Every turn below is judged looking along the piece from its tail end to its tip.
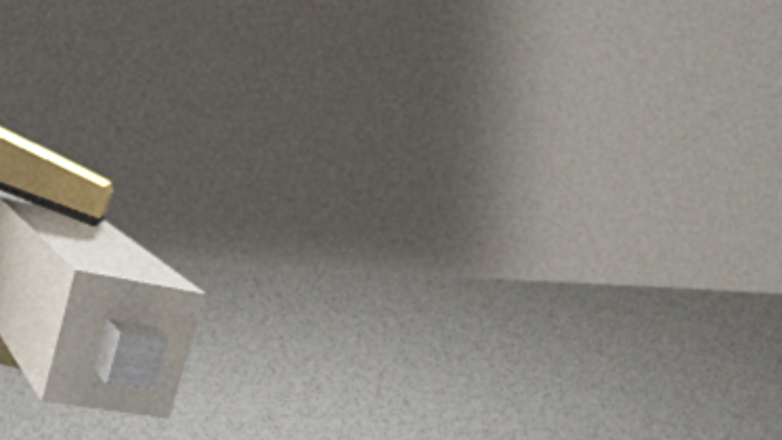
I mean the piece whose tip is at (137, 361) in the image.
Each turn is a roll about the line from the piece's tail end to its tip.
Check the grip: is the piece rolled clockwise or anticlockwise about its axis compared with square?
clockwise

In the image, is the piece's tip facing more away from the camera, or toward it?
toward
